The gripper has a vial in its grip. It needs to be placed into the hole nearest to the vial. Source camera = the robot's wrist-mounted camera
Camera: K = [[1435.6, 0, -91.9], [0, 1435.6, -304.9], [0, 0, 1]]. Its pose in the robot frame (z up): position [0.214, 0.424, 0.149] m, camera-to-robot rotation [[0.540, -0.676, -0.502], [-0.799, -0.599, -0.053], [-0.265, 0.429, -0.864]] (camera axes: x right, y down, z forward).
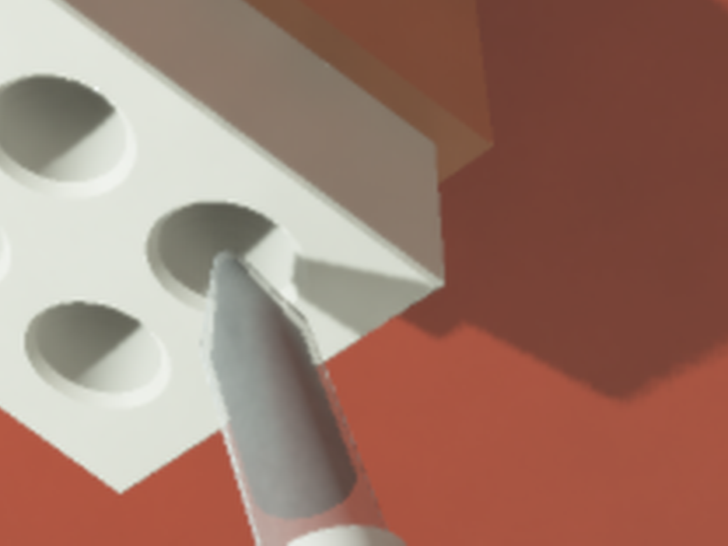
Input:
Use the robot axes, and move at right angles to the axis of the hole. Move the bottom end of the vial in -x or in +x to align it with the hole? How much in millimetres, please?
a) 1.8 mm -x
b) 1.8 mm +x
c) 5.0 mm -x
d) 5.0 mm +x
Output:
a
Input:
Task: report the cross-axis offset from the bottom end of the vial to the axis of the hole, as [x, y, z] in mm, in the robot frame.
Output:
[-1.8, -1.1, 0.0]
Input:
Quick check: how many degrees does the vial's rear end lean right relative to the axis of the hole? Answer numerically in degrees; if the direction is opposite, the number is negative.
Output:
20
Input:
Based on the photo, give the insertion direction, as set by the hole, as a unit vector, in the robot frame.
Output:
[0.00, 0.00, -1.00]
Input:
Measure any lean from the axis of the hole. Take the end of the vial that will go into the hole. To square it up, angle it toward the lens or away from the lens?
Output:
Away from the lens
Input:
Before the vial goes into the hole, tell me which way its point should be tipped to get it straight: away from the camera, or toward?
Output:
Away
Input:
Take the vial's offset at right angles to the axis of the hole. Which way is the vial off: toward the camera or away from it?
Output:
Toward the camera, 2.1 mm.
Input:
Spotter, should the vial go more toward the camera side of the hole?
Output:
No
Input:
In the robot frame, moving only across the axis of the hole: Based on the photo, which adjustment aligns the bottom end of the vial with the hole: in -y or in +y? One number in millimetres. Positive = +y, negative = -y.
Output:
-1.1
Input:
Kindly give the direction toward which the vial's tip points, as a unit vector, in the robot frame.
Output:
[-0.17, 0.29, -0.94]
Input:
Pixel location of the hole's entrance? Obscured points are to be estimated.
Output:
(225, 261)
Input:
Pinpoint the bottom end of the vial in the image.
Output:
(227, 259)
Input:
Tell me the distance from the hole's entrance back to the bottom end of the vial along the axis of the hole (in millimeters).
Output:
1.7 mm
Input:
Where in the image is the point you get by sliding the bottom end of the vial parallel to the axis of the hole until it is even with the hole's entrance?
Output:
(228, 245)
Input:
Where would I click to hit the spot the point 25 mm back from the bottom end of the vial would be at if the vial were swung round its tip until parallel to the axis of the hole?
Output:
(203, 512)
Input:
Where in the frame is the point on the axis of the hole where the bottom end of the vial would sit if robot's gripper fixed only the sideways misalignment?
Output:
(223, 275)
